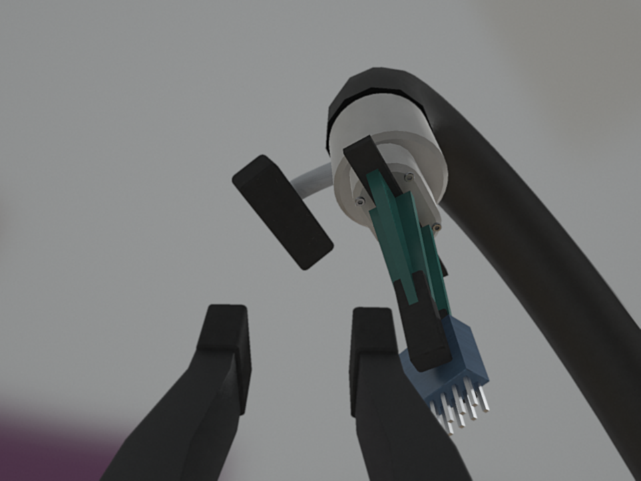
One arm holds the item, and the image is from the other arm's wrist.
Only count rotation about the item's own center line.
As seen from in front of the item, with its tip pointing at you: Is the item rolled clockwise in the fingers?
no
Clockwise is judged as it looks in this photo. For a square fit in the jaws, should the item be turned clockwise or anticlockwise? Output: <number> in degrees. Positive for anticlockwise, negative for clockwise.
-22
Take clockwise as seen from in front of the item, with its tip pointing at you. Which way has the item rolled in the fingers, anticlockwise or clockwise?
anticlockwise
